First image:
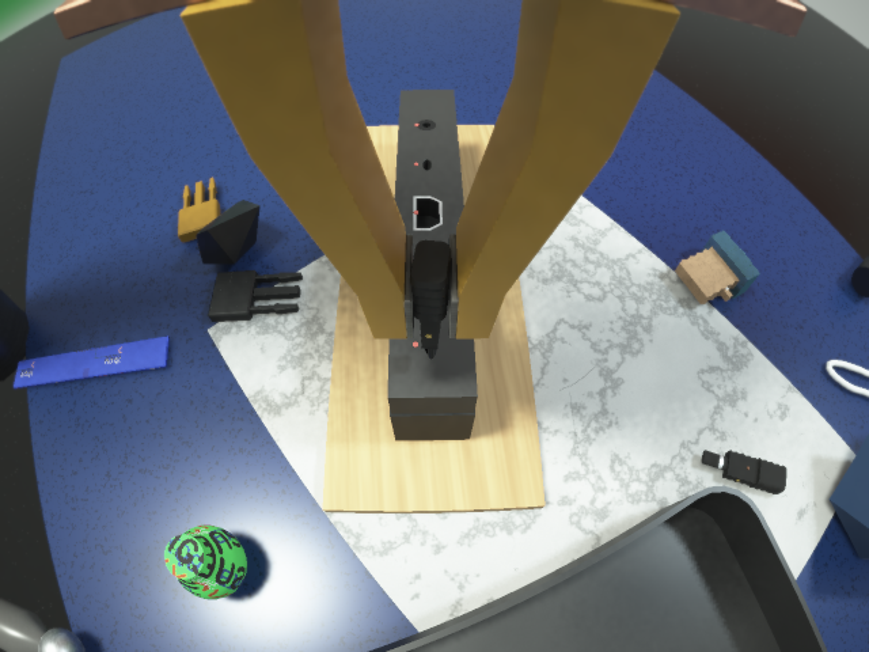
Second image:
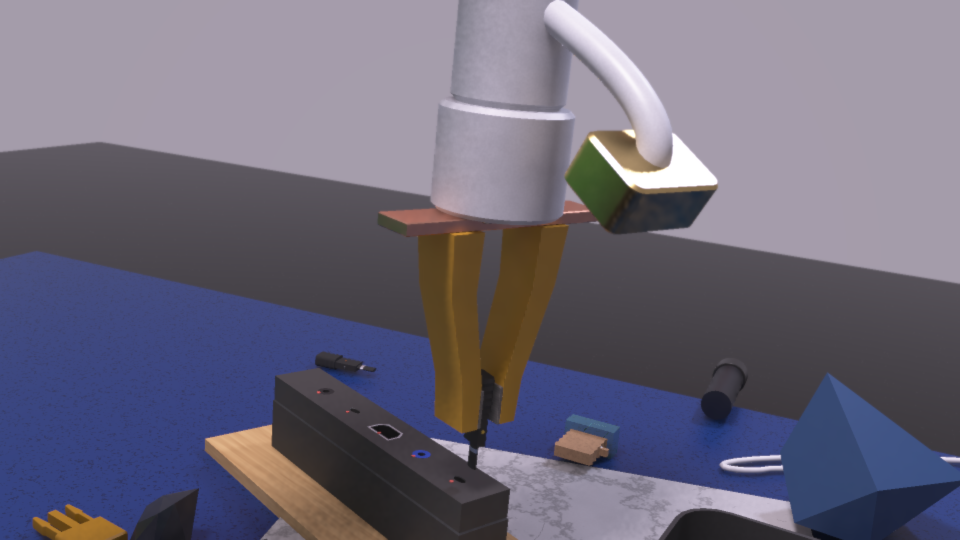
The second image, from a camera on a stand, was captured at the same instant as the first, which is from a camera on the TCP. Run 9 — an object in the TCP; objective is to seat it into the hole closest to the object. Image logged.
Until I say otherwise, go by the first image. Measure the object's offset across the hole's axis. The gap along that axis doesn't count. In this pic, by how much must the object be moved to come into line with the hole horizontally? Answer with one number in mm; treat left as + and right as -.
+1 mm

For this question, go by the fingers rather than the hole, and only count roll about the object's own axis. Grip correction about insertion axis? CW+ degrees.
-7°

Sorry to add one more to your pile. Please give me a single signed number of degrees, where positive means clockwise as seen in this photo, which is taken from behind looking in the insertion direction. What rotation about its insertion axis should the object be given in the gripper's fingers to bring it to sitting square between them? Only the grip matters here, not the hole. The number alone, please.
-7

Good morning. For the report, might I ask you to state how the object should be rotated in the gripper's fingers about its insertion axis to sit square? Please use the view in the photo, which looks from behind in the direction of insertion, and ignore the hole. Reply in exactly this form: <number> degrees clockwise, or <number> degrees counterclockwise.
7 degrees counterclockwise

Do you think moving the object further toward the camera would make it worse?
Yes

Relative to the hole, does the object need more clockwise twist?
No.
